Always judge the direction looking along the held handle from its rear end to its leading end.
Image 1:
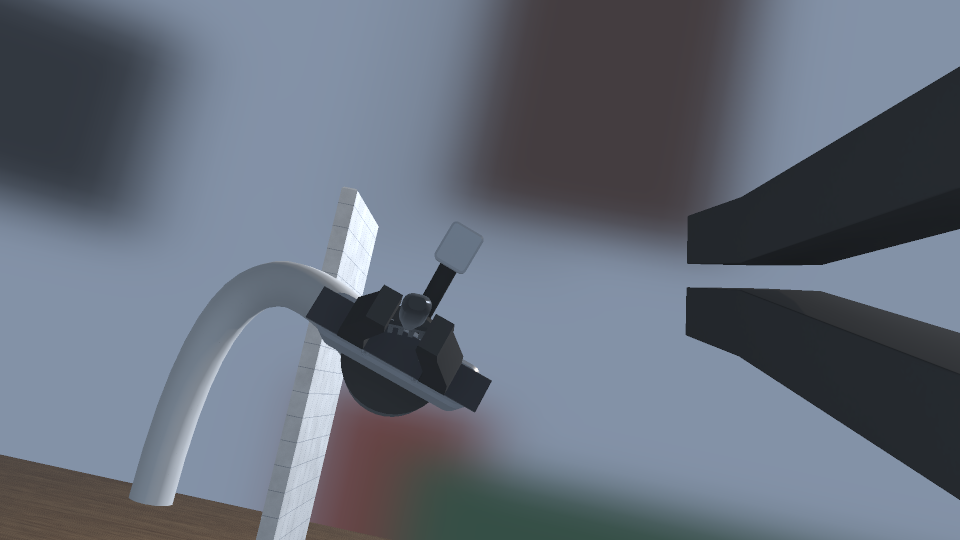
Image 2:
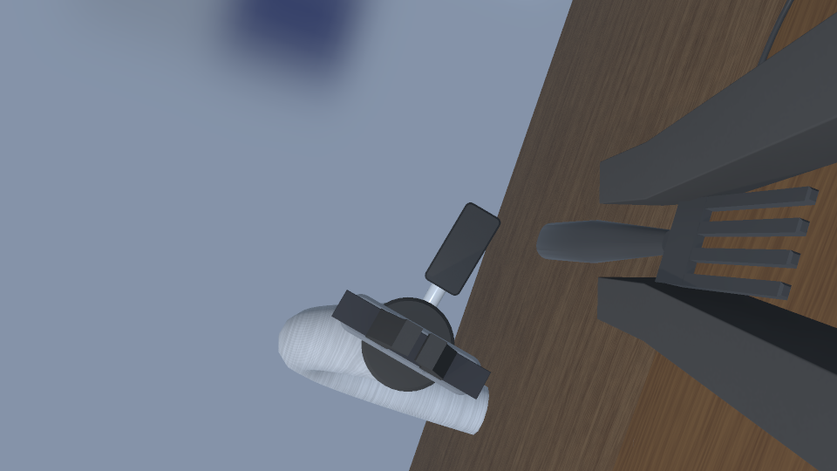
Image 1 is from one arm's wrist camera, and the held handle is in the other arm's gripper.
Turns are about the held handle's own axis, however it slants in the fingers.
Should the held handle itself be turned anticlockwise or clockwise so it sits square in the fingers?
Anticlockwise
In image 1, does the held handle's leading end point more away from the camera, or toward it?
Toward
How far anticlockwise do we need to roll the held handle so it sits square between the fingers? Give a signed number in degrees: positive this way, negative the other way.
17
